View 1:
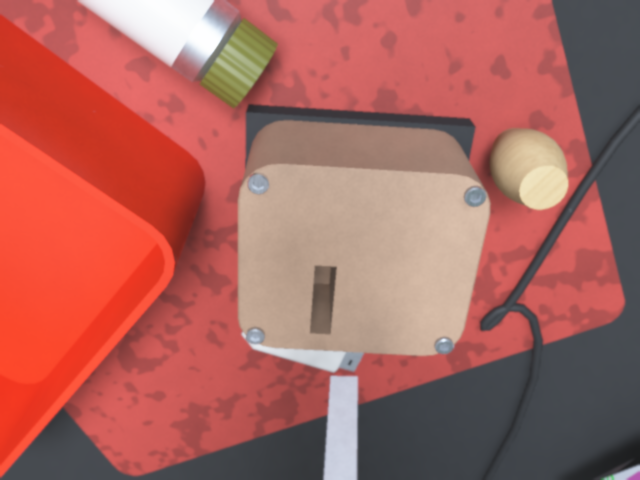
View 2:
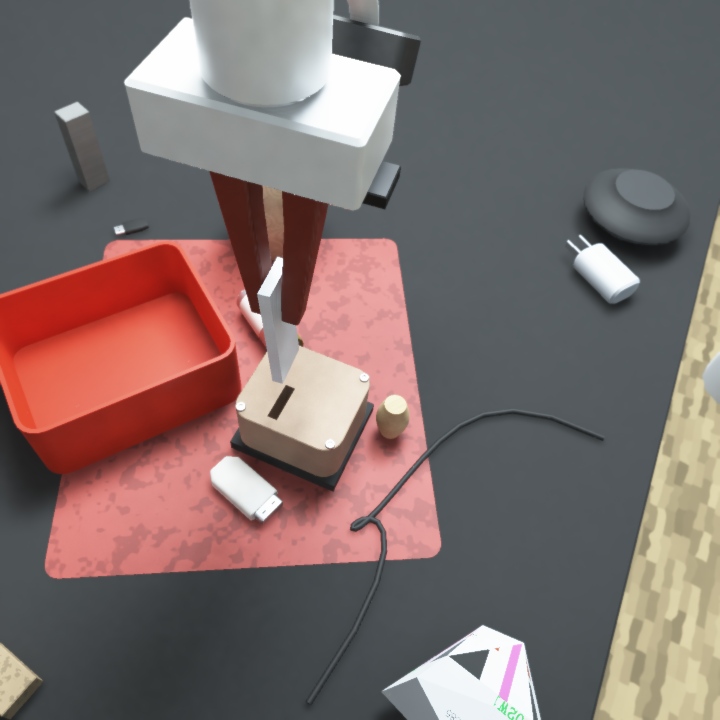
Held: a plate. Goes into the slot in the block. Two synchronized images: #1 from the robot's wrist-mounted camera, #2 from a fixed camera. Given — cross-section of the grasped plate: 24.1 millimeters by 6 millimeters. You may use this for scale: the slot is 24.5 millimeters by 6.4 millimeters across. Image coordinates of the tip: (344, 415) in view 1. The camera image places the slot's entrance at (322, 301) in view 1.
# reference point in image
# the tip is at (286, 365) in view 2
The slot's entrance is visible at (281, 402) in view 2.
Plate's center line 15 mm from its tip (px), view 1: (342, 466)
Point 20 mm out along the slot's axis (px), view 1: (323, 344)
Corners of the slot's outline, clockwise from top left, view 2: (285, 384), (295, 388), (276, 420), (267, 416)
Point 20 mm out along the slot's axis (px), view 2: (280, 384)
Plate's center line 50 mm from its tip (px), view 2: (277, 305)
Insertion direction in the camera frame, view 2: [-0.07, 0.57, 0.82]
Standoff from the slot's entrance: 44 mm
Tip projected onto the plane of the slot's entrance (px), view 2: (287, 406)
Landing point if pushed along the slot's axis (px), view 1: (338, 305)

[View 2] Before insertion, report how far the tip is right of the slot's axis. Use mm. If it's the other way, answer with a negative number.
4

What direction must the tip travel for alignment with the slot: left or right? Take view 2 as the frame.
Left

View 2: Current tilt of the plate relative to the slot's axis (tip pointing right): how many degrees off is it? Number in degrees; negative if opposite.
3

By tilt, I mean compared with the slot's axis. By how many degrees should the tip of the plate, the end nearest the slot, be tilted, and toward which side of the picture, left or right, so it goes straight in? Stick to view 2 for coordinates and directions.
3° to the left

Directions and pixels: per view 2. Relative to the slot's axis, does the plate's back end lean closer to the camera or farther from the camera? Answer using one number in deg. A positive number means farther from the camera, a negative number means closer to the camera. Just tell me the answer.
2

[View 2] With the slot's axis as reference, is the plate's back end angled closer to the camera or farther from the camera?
Farther

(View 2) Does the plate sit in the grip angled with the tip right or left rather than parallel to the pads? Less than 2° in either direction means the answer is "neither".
Right

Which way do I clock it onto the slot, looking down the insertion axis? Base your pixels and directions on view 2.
Clockwise

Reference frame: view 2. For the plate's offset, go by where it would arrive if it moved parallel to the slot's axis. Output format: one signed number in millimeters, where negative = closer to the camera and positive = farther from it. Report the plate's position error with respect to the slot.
-3

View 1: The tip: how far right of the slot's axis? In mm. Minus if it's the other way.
5

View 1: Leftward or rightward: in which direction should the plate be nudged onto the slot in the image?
Leftward

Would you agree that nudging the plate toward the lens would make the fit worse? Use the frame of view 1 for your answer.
No

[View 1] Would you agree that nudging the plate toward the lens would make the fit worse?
No
